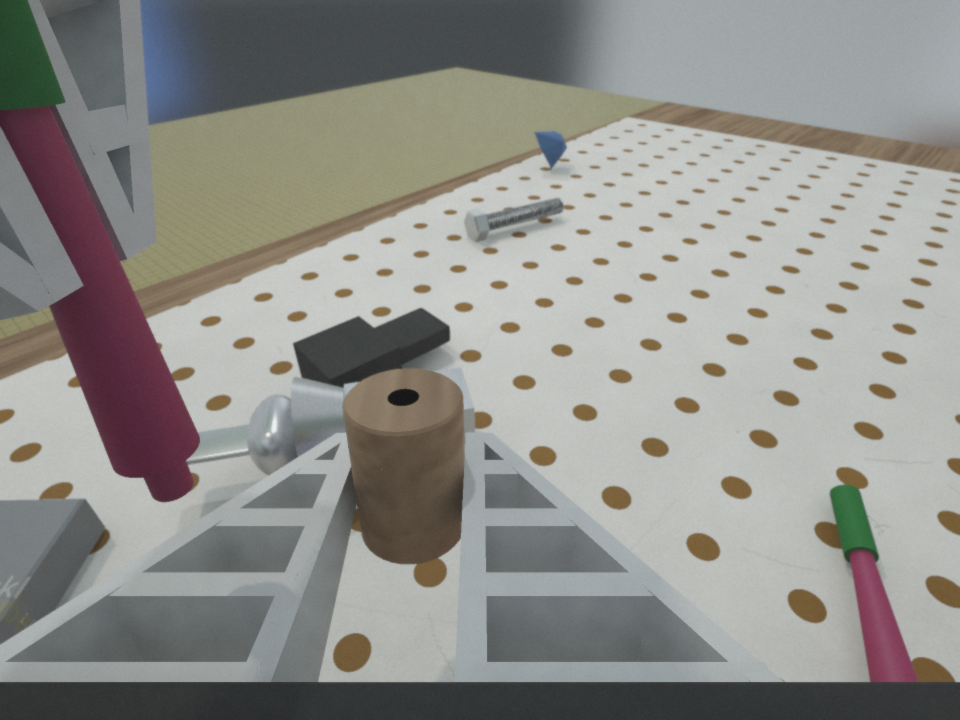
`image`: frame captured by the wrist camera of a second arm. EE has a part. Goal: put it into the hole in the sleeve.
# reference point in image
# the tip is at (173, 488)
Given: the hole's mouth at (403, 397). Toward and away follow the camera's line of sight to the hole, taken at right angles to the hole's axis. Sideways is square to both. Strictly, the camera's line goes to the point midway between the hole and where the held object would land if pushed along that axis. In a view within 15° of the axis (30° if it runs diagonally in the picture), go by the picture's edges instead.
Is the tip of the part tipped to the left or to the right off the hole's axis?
Right

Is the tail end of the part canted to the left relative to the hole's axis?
Yes

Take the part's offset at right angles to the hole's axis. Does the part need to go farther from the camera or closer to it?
Farther from the camera, by 12.8 mm.

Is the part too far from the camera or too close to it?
Too close to the camera, by 12.8 mm.

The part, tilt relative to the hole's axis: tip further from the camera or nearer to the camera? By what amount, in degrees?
Further, 1°
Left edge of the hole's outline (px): (387, 400)
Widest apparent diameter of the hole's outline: 32 px
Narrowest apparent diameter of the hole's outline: 17 px
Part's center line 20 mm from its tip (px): (97, 309)
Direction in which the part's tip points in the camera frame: [0.02, 0.86, 0.52]
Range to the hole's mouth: 7.6 cm
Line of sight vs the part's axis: 53°
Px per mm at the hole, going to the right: 7.1
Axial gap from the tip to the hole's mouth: 3.4 mm
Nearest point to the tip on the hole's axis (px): (401, 376)
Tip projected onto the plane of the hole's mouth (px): (182, 513)
